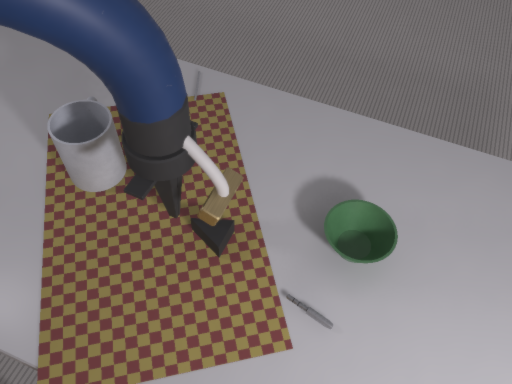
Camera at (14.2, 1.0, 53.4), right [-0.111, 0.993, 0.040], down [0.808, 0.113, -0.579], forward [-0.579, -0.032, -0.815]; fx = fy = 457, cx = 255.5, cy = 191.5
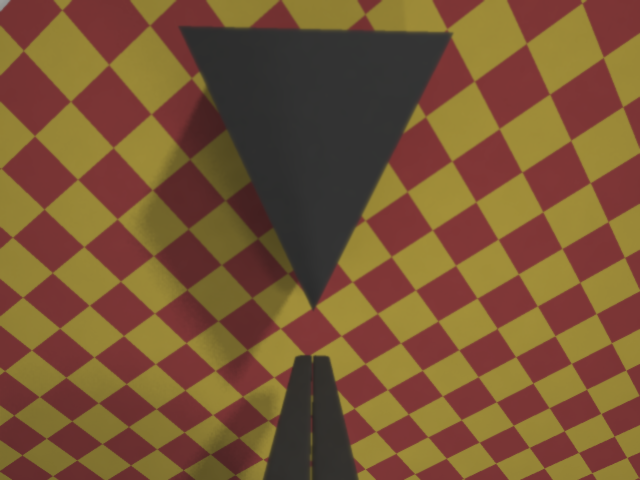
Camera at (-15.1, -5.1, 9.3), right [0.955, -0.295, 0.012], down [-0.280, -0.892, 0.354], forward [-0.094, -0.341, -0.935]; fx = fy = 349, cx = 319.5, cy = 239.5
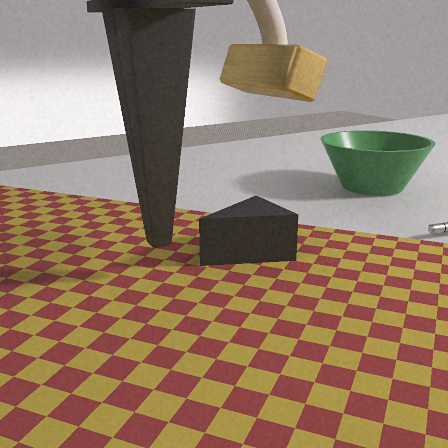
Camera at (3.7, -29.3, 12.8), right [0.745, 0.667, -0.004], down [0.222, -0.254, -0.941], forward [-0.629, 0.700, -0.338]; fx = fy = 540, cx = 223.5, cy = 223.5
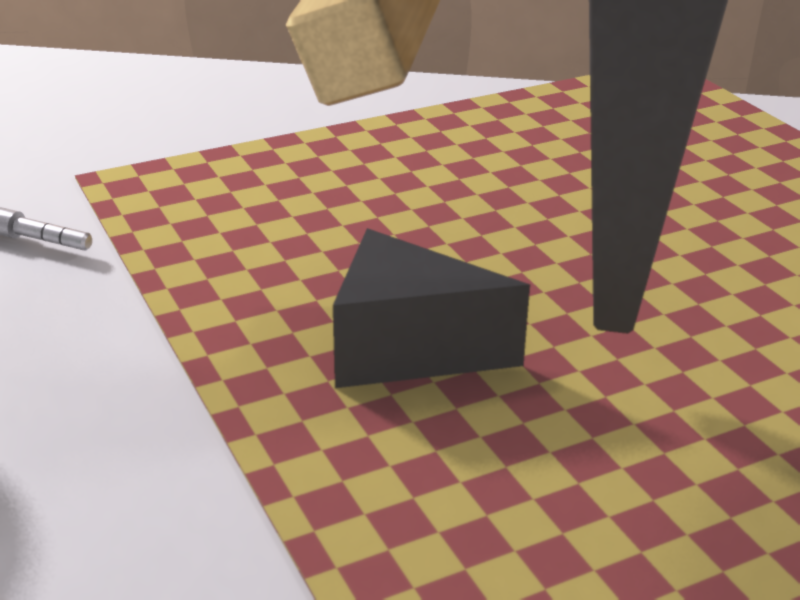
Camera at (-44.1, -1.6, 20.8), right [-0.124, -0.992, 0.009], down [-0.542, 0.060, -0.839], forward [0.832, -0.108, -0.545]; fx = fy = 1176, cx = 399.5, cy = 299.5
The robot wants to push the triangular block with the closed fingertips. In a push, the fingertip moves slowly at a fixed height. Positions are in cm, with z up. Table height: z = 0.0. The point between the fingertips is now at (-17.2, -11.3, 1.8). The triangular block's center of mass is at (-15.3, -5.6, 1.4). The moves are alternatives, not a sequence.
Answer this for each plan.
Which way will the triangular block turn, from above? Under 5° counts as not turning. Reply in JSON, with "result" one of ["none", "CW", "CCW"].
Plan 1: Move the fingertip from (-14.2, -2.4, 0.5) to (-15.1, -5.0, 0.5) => {"result": "none"}
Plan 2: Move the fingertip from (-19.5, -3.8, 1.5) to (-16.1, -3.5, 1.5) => {"result": "CW"}
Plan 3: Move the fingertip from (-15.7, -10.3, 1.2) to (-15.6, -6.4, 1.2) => {"result": "CW"}
